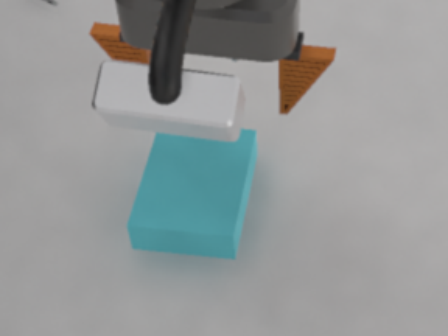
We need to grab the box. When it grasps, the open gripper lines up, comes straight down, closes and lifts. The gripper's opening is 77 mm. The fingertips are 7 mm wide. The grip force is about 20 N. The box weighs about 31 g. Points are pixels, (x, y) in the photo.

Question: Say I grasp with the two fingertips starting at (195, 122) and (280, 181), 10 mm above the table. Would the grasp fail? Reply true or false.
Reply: true
